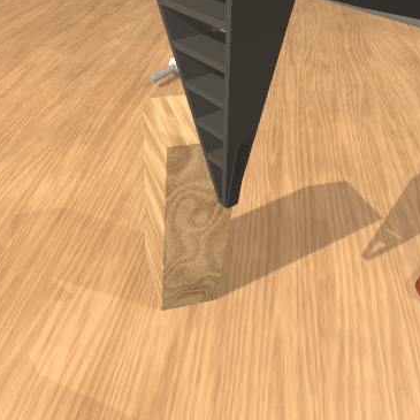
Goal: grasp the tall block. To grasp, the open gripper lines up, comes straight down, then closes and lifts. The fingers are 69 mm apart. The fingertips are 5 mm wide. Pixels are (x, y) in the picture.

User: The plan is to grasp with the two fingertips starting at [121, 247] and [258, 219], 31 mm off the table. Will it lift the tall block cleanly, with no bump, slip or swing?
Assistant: Yes
